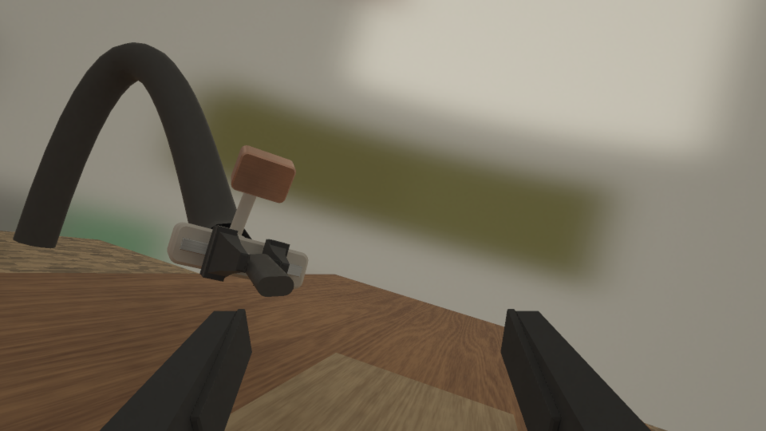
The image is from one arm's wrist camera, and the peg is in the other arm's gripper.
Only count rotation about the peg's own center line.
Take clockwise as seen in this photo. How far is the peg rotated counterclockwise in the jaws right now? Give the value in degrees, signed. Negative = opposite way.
15

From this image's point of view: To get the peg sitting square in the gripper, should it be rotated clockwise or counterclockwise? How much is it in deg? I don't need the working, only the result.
Clockwise, 15 degrees

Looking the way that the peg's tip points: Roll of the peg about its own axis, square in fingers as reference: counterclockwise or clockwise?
Clockwise

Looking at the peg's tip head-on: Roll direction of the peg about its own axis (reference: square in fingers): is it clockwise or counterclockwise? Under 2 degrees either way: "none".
Counterclockwise
